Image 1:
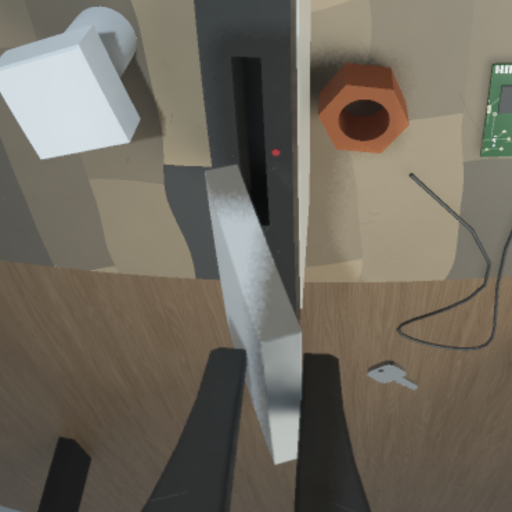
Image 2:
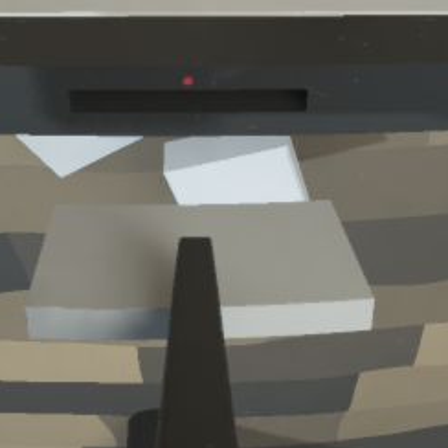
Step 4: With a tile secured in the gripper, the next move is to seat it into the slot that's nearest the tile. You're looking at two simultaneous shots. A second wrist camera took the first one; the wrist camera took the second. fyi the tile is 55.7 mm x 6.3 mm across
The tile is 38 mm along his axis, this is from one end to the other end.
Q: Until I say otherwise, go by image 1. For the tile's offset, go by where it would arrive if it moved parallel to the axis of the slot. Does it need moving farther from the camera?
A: No.

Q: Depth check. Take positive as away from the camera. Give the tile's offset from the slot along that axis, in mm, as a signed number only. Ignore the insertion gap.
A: +1.3

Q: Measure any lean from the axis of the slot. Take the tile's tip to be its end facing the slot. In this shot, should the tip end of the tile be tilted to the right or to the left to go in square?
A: It should be tilted to the right.

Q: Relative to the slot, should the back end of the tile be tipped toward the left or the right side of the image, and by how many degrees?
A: Toward the left side, 22 degrees
